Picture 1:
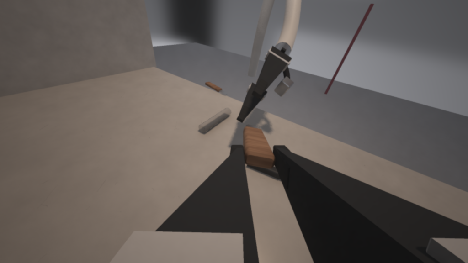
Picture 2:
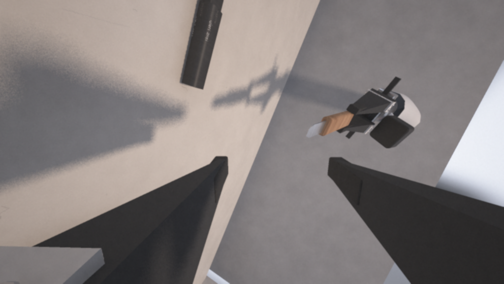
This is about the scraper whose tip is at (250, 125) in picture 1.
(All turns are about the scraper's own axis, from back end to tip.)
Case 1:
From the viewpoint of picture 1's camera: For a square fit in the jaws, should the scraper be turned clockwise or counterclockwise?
Counterclockwise
